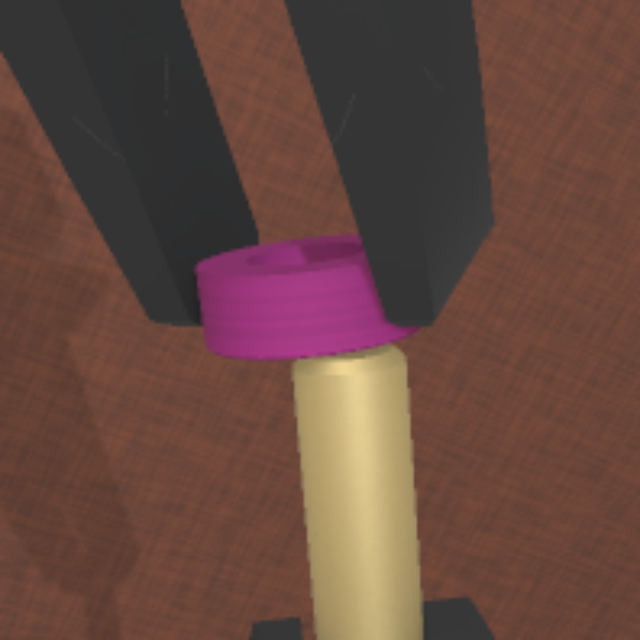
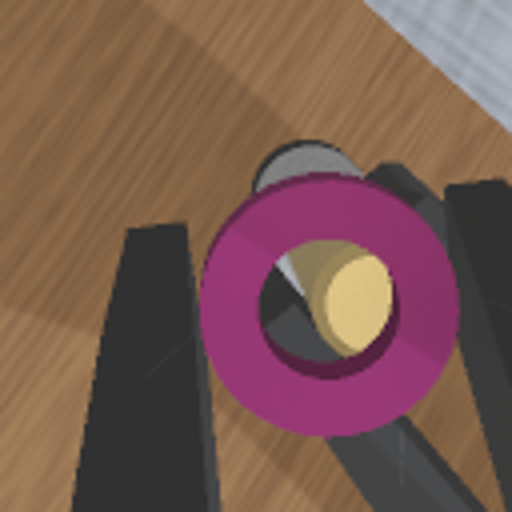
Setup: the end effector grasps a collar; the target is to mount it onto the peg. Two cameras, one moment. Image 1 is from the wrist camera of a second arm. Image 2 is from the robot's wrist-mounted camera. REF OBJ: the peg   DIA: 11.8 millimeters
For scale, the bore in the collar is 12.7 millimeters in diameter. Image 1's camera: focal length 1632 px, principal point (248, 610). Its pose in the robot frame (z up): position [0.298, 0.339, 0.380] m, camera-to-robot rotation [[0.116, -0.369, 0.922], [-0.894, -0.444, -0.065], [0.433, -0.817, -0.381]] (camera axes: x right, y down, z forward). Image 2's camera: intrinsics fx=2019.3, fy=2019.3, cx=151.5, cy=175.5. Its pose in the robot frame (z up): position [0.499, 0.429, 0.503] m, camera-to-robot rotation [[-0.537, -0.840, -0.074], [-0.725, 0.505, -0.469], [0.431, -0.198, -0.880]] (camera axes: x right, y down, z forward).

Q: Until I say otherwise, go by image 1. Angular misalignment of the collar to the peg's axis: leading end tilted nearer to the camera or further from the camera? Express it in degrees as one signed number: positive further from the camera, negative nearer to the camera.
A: 0
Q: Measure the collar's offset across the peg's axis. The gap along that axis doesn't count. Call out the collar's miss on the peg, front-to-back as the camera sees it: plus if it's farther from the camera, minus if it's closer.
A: +3.9 mm
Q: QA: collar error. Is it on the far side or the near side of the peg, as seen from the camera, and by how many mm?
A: Far side, 3.9 mm
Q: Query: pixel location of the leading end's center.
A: (315, 334)
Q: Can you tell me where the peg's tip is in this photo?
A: (348, 350)
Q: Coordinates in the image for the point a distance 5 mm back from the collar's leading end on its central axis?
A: (310, 286)
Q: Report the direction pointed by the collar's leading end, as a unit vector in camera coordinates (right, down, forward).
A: [0.12, 0.93, 0.35]
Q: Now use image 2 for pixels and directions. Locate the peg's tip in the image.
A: (375, 304)
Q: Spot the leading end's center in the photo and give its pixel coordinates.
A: (323, 294)
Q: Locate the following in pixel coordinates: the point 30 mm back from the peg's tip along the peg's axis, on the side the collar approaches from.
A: (413, 364)
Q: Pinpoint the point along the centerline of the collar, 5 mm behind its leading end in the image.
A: (326, 303)
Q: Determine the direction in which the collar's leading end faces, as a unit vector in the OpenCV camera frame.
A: [0.03, -0.10, 0.99]
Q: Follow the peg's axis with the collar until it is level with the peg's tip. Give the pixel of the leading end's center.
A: (322, 293)
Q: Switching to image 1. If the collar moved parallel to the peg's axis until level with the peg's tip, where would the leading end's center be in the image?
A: (316, 345)
